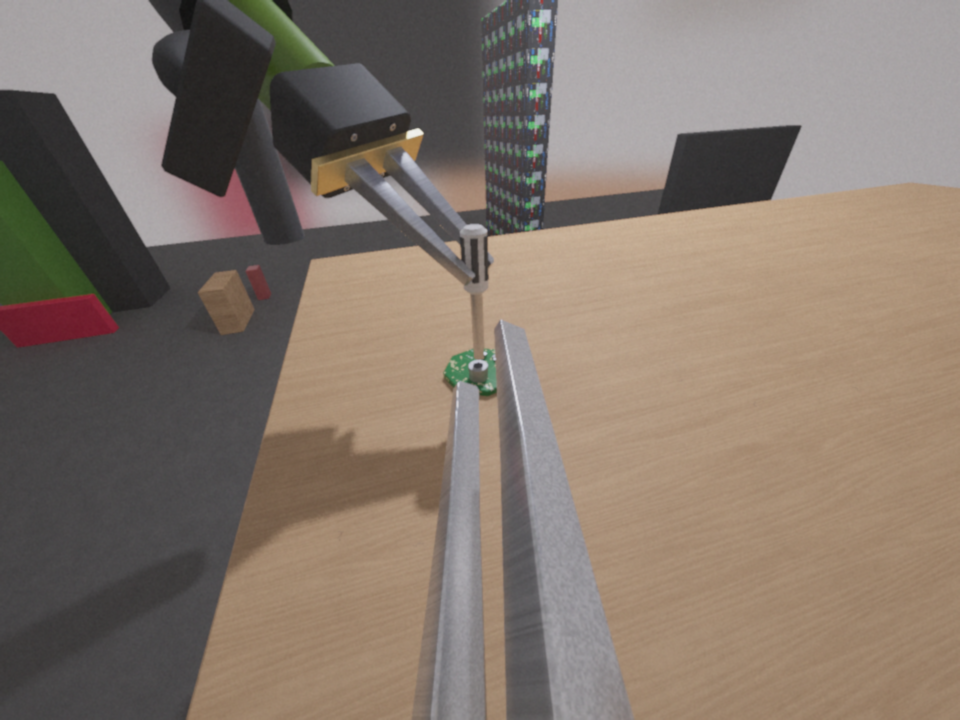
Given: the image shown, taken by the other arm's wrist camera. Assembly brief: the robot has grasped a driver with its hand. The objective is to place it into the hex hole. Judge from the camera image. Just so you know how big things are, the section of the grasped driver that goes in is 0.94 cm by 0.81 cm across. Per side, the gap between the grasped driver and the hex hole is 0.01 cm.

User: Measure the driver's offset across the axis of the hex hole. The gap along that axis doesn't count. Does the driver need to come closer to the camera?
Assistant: Yes.
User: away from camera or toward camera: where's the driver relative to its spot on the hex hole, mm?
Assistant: away from camera, 2.4 mm
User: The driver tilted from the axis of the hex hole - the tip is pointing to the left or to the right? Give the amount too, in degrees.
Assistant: 0°
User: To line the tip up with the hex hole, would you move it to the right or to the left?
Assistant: left
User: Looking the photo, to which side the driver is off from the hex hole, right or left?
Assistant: Right
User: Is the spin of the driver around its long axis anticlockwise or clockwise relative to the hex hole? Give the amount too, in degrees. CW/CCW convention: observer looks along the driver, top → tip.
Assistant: Unclear from this view: probably between 31° clockwise and 6° anticlockwise. I'd look again from closer, or from another side.
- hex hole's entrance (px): [478, 365]
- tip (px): [479, 357]
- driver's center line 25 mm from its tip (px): [478, 331]
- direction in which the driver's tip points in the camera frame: [0.04, 0.80, 0.60]
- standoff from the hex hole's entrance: 6.3 mm
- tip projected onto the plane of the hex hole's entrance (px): [479, 363]
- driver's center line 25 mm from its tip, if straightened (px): [478, 331]
